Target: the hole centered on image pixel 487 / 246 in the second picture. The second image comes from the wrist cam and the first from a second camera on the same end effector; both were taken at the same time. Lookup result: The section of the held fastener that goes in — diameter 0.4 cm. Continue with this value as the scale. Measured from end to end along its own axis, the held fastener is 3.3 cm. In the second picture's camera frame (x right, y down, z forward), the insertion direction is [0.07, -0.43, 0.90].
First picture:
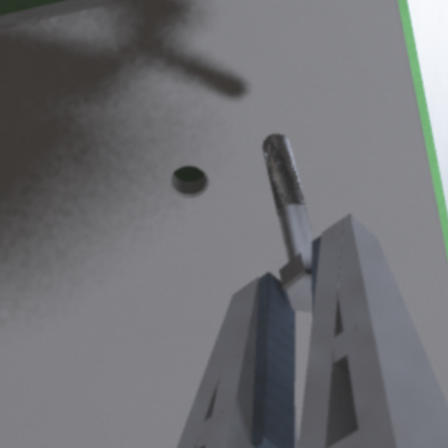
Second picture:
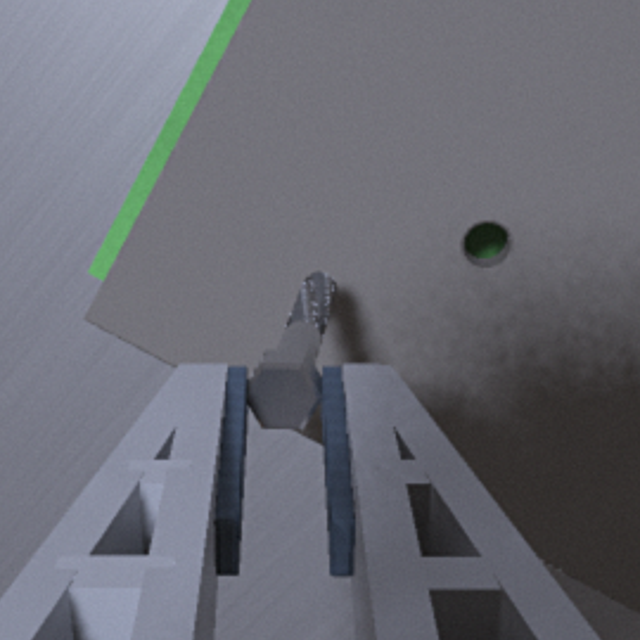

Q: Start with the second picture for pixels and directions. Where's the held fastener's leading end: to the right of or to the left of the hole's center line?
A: left
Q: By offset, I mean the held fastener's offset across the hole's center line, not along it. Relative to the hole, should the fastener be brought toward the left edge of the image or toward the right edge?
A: It should be brought toward the right edge.
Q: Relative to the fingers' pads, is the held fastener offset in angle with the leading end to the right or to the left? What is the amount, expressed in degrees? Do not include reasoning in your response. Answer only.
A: right, 7°
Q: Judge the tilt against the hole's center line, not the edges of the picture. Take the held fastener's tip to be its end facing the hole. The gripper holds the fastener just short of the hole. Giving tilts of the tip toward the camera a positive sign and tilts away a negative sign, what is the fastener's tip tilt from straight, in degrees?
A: -3°
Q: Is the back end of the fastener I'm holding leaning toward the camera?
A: Yes.
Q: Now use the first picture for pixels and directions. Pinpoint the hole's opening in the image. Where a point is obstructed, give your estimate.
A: (188, 181)
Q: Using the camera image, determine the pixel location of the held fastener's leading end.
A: (275, 144)
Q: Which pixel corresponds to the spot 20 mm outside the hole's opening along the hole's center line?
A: (185, 263)
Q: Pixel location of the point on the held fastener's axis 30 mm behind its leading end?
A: (308, 278)
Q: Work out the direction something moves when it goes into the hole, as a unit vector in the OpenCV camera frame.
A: [-0.06, -0.57, 0.82]
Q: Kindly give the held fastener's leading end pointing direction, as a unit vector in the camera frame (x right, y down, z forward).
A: [-0.15, -0.55, 0.82]
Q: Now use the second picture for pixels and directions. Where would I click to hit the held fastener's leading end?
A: (319, 288)
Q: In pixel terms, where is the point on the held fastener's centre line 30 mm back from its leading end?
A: (285, 386)
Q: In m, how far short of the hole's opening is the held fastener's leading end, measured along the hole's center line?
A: 0.0113 m
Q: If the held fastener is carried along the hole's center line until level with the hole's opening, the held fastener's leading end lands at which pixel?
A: (322, 255)
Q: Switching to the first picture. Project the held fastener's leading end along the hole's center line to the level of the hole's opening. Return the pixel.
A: (272, 102)
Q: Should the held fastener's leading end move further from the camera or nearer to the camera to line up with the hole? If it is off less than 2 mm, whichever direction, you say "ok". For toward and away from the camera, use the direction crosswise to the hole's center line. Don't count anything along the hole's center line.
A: further
